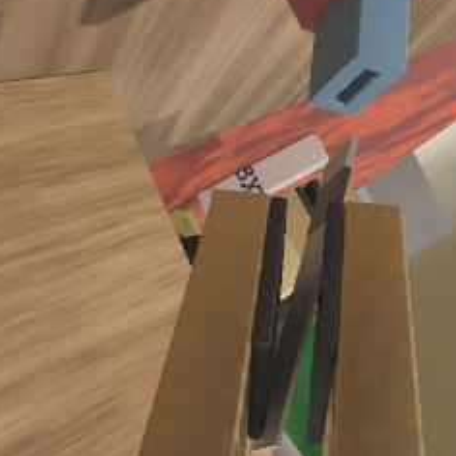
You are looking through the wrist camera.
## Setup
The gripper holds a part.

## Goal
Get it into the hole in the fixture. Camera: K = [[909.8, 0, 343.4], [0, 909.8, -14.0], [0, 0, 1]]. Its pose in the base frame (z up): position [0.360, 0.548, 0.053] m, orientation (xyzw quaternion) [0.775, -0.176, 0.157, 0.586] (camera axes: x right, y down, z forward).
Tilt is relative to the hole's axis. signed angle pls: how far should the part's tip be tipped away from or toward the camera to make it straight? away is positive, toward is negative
-3.2°
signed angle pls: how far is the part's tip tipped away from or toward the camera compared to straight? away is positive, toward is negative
+3.2°
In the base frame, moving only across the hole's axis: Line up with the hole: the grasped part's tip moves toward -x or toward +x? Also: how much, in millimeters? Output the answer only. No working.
0 mm
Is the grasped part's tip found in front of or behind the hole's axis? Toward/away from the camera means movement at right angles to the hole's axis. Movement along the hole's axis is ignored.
in front
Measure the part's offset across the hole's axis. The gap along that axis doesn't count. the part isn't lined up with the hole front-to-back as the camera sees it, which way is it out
forward, toward the camera
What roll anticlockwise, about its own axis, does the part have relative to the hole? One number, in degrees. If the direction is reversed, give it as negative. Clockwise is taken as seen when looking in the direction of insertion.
4.7
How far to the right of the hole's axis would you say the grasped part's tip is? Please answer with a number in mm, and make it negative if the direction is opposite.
-1
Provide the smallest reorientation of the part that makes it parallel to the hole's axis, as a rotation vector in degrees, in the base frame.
[5, 9, 0]
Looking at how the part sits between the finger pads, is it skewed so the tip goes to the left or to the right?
right
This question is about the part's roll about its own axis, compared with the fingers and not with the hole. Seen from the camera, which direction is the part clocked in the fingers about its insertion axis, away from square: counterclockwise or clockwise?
clockwise
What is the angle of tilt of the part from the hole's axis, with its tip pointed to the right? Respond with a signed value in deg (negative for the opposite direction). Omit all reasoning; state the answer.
9.5
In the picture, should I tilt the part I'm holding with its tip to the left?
Yes
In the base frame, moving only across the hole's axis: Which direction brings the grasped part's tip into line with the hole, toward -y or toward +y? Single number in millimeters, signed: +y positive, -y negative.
-5
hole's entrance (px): (354, 88)
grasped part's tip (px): (341, 151)
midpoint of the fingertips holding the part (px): (303, 248)
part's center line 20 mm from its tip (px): (300, 308)
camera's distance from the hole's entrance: 12.6 cm
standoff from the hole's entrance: 11 mm
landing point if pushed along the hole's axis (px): (348, 69)
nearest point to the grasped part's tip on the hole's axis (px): (349, 167)
